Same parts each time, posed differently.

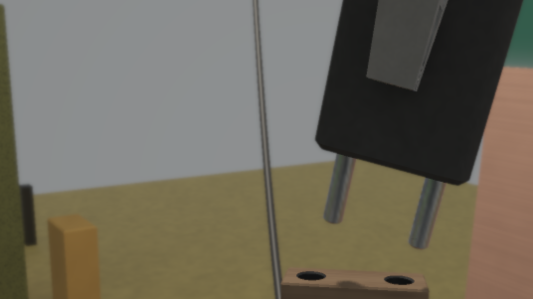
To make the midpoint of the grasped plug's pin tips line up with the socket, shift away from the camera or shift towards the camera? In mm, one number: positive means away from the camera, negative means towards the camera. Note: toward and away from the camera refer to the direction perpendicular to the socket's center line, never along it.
-0.5
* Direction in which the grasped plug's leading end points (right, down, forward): [-0.20, 0.93, 0.32]
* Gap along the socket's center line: 10.0 mm

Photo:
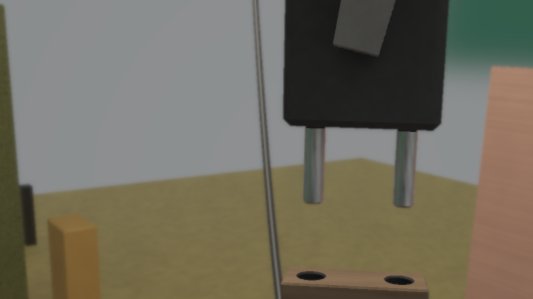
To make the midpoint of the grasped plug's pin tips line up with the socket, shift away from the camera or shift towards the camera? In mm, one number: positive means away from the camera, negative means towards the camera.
0.0
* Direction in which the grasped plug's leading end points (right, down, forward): [-0.03, 0.99, 0.16]
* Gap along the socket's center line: 16.1 mm

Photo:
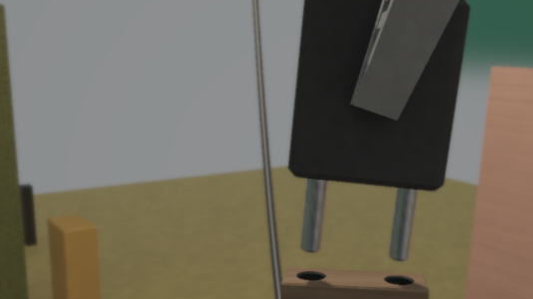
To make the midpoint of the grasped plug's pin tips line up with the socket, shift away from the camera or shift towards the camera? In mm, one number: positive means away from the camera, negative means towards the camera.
+0.5
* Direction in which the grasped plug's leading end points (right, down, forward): [-0.11, 0.98, 0.19]
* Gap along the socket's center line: 5.4 mm

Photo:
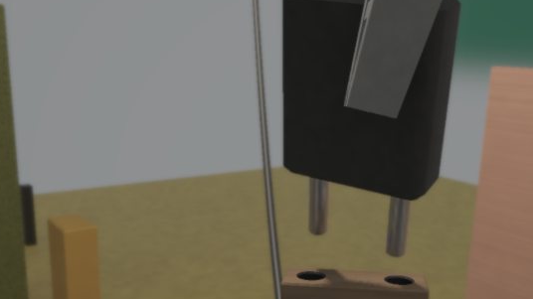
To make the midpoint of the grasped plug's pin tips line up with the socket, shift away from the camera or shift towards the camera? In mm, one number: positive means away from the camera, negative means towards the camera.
-5.7
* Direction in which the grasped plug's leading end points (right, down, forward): [-0.03, 0.90, 0.43]
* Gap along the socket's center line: 6.4 mm

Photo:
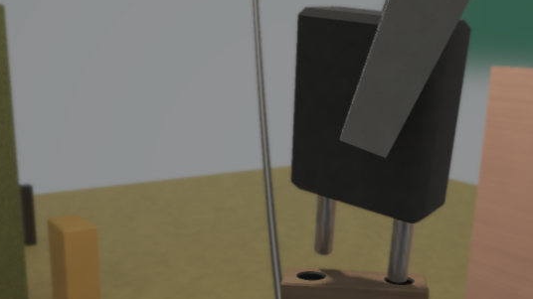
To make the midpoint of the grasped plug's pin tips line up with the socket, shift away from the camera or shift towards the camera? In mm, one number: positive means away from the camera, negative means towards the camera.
-3.5
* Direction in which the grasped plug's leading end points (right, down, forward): [-0.06, 0.93, 0.37]
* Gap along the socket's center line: 1.9 mm

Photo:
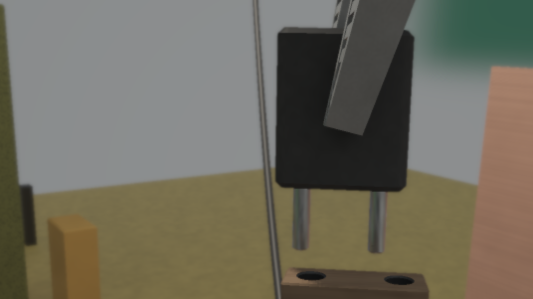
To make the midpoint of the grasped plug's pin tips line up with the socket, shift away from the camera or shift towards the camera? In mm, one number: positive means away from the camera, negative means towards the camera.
-20.4
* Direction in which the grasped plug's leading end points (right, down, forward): [-0.03, 0.99, 0.16]
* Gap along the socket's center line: 0.4 mm

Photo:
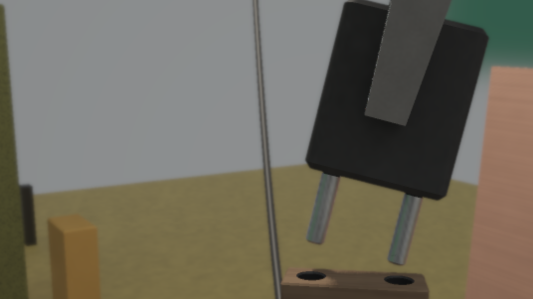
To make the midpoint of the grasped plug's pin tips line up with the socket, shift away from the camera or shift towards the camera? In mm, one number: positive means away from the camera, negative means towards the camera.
-6.6
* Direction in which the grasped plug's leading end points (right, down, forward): [-0.24, 0.97, 0.08]
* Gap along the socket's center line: 3.7 mm
